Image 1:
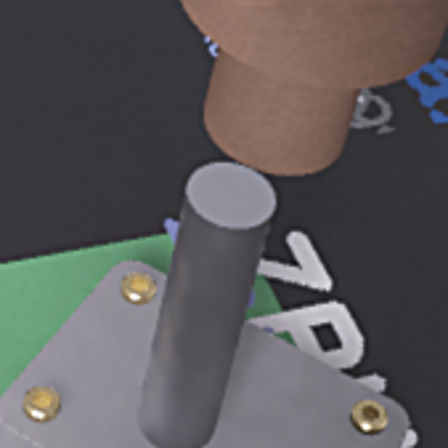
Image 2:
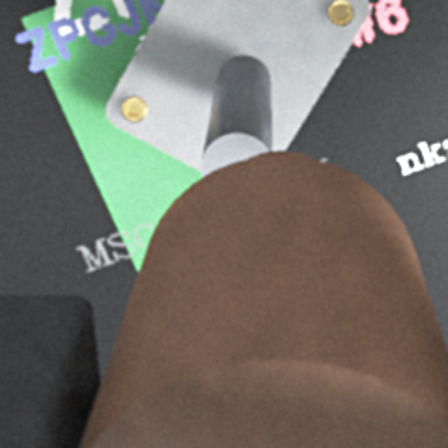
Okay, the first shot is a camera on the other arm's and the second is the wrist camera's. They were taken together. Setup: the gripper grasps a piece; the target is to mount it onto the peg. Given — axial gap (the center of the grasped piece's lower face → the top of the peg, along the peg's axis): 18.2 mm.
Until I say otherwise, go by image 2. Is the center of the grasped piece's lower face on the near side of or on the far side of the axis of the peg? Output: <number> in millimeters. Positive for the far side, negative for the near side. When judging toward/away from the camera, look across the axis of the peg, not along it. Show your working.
Image 2: leading end at (279, 210), peg at (237, 167)
Image 1: leading end at (274, 125), peg at (231, 194)
Let g be the gap along the axis, d the offset away from image 2's camera, and s the offset to the right in image 2
s ≈ 6.1 mm
In image 2 it looks 5.1 mm out along the axis: 0.39 g + 0.92 d - 0.06 s = 5.1
In image 1 it looks 9.0 mm out along the axis: 0.71 g - 0.13 d - 0.69 s = 9.0
Solving: g = 18.3 mm, d = -1.8 mm
So: -1.8
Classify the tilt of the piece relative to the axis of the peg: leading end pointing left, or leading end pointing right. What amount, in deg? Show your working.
Leading end at (279, 210)
30 mm back along its center line: (279, 343)
If it were straight, that would be at (286, 349)
The difference has a component of 6.4 px left
At about 10.34 px/mm, that's 6.4 / 10.34 = 0.6 mm
Its tail end leans asin(0.6 / 30) = 1° that way, so its leading end points right
So: Right, 1°
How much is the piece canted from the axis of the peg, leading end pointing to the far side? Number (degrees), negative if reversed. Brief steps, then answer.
Leading end at (279, 210)
30 mm back along its center line: (279, 343)
If it were straight, that would be at (286, 349)
The difference has a component of 6.2 px to the near side
At about 9.17 px/mm, that's 6.2 / 9.17 = 0.7 mm
Its tail end leans asin(0.7 / 30) = 1° that way, so its leading end points to the far side
So: +1
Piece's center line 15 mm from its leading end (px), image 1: (301, 26)
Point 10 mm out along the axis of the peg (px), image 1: (245, 137)
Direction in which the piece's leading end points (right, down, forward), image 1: [-0.19, 0.80, 0.57]
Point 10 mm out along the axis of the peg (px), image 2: (235, 196)
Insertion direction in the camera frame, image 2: [-0.02, -0.22, 0.97]
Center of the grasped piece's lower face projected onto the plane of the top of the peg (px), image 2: (277, 157)
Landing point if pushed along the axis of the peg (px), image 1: (246, 232)
